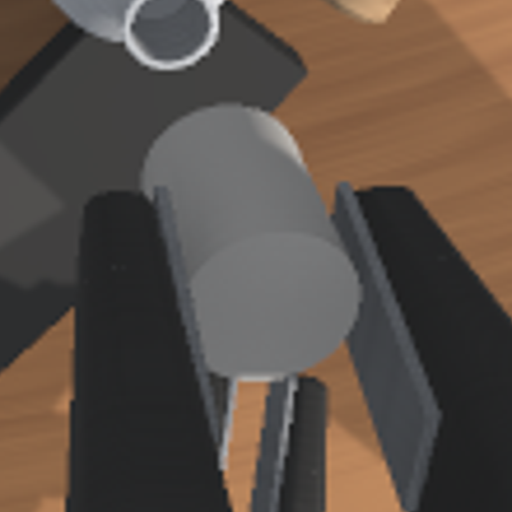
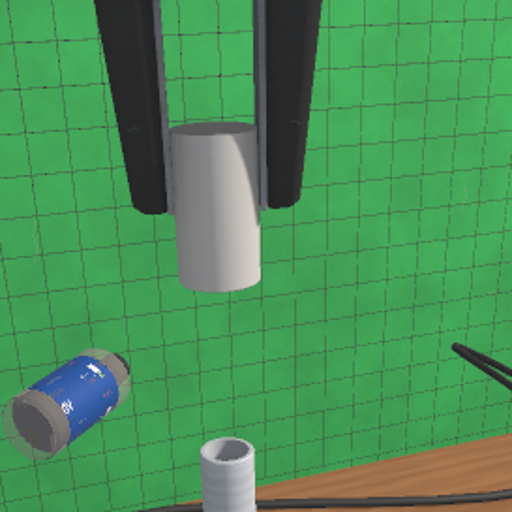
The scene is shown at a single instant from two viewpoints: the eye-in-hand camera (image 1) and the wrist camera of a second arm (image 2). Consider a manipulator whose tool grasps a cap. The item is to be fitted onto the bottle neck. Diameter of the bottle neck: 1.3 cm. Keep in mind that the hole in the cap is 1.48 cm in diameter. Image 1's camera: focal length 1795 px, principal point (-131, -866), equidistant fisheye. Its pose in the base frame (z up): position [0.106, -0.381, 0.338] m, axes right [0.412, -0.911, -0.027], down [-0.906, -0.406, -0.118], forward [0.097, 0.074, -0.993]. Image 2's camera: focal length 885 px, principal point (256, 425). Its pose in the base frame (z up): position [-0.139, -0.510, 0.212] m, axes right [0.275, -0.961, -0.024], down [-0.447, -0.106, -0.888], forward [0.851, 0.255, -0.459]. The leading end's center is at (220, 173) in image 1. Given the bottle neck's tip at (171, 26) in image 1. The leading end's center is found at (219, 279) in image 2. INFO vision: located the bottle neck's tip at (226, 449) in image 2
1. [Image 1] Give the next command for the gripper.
Shift the cap 1 mm toward the camera. Then push it straight on.
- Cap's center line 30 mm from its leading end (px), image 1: (268, 302)
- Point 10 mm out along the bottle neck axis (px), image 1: (181, 54)
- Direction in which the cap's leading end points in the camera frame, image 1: [0.03, 0.12, 0.99]
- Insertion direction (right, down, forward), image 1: [0.03, 0.12, 0.99]
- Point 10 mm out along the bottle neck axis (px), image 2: (225, 412)
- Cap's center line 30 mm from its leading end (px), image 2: (213, 134)
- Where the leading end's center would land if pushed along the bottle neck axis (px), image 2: (227, 452)
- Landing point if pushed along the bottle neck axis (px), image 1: (170, 37)
